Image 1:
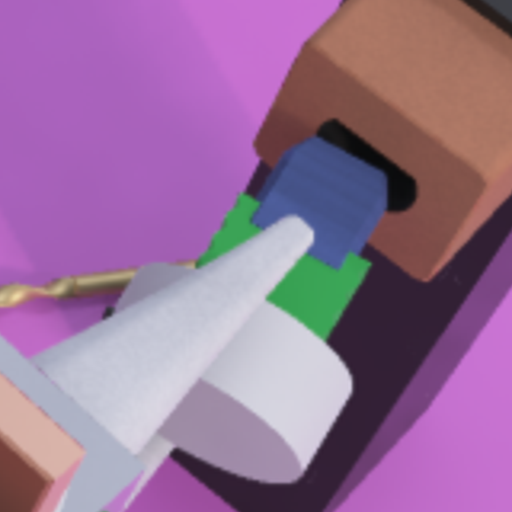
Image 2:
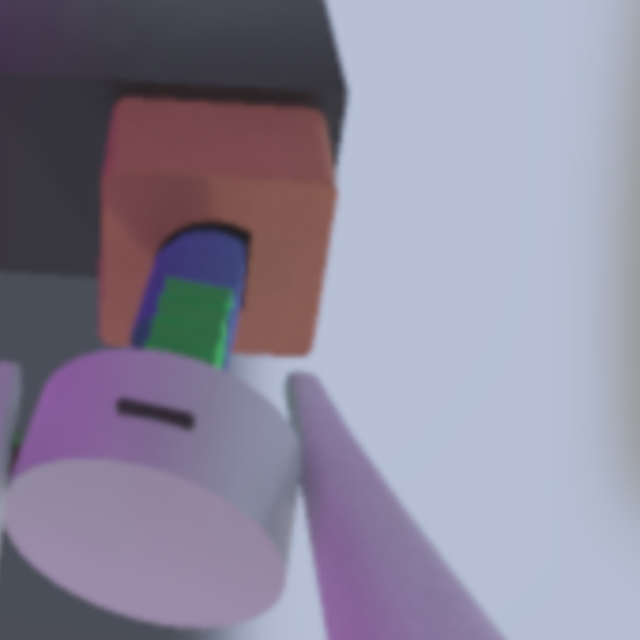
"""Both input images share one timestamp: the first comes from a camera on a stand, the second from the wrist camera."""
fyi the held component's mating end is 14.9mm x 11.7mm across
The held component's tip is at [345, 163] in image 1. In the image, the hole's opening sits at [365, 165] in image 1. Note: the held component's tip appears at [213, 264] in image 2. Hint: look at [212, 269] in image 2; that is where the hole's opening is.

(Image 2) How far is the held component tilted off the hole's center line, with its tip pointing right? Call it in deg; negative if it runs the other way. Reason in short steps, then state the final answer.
Tip at [213, 264]
30 mm back along its center line: [161, 464]
If it were straight, that would be at [214, 440]
The difference has a component of 53.9 px left
At about 9.42 px/mm, that's 53.9 / 9.42 = 5.7 mm
Its rear end leans asin(5.7 / 30) = 11° that way, so its tip points right
So: 11

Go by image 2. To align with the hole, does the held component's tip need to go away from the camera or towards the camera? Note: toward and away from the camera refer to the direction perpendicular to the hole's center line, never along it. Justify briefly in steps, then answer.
Image 2: tip at [213, 264], hole at [212, 269]
Image 1: tip at [345, 163], hole at [365, 165]
Let g be the gap along the axis, d the offset away from image 2's camera, and s the offset to the right in image 2
s ≈ 0.1 mm
In image 2 it looks -0.7 mm out along the axis: 0.61 g + 0.79 d = -0.7
In image 1 it looks 1.6 mm out along the axis: 0.85 g - 0.11 d - 0.52 s = 1.6
Solving: g = 1.7 mm, d = -2.2 mm
So: Away

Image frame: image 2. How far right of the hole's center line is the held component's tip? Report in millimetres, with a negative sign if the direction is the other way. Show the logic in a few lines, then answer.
Tip at [213, 264], hole at [212, 269]
Gap along the axis ≈ 1.6 mm
Pushed straight in, it lands at [213, 256]
Its miss has a component of 1.1 px right
Scale that way ≈ 7.63 px/mm
Offset = 1.1 / 7.63 = 0.1 mm
So: 0.1

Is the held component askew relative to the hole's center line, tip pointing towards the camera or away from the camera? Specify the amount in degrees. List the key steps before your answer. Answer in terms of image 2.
If it were straight, the held component would be seen about 38° from end-on
It's seen about 48° from end-on
Its rear end leans 48 - 38 = 10° away from the camera, so its tip points towards the camera
So: Towards, 10 deg
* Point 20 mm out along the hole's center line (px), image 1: [272, 264]
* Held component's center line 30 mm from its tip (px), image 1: [230, 351]
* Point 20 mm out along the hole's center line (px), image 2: [213, 376]
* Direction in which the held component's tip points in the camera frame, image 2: [0.26, -0.63, 0.73]
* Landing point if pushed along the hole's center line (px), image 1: [352, 155]

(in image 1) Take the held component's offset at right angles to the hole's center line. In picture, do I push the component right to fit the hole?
Yes

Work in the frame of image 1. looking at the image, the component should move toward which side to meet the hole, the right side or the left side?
the right side

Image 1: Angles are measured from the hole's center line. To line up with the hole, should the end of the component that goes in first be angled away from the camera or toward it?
away

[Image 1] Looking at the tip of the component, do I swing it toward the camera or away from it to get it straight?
Away
